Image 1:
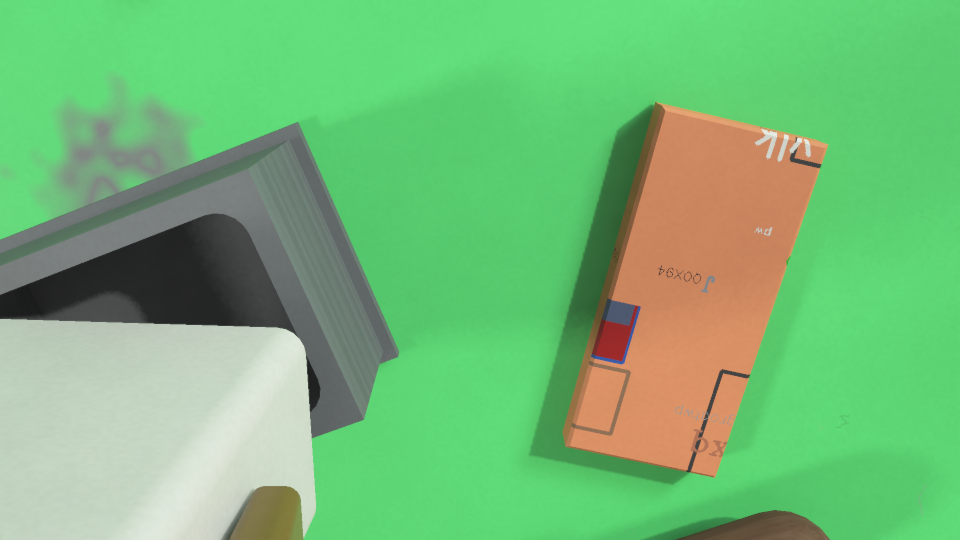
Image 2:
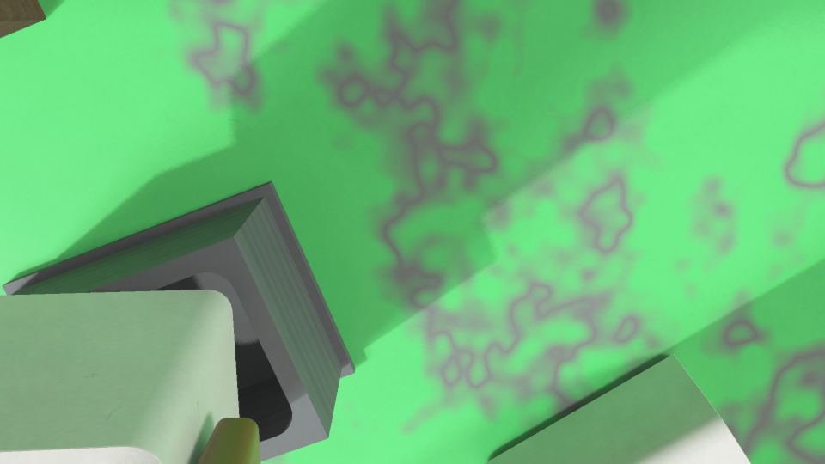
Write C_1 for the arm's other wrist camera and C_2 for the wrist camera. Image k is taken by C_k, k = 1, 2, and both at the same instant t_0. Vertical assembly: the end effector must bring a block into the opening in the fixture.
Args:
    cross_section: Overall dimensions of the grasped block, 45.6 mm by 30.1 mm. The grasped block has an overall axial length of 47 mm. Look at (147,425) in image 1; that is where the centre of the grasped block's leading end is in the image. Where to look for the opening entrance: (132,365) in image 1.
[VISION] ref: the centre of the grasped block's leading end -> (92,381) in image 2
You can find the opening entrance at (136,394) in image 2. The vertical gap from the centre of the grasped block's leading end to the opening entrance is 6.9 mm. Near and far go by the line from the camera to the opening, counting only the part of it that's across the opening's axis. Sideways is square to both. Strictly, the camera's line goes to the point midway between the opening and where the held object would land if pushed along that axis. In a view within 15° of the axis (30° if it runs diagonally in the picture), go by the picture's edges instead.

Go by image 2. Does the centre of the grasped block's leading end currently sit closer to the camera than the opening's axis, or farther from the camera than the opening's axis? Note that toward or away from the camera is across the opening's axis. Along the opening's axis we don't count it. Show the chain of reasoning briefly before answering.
Image 2: leading end at (92,381), opening at (136,394)
Image 1: leading end at (147,425), opening at (132,365)
Let g be the gap along the axis, d the offset away from image 2's camera, and s the offset to the right in image 2
s ≈ -6.9 mm
In image 2 it looks 1.8 mm out along the axis: 0.56 g + 0.83 d + 0.04 s = 1.8
In image 1 it looks 4.7 mm out along the axis: 0.51 g - 0.86 d + 0.09 s = 4.7
Solving: g = 6.9 mm, d = -2.1 mm
Answer: Closer
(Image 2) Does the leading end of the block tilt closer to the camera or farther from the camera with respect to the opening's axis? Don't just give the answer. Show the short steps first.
Leading end at (92,381)
20 mm back along its center line: (45,446)
If it were straight, that would be at (33,451)
The difference has a component of 9.9 px closer to the camera
At about 6.36 px/mm, that's 9.9 / 6.36 = 1.6 mm
Its rear end leans asin(1.6 / 20) = 5° that way, so its leading end points farther from the camera
Answer: Farther
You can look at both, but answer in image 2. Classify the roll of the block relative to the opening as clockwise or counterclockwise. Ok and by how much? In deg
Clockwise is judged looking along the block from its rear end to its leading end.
21° clockwise
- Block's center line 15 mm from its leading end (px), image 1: (93,484)
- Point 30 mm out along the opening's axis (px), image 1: (31,470)
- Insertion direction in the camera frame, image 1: [0.00, -0.28, 0.96]
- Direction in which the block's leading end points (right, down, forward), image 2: [-0.09, -0.25, 0.96]
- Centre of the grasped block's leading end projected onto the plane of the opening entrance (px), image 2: (108,362)
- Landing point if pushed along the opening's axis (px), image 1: (164,403)
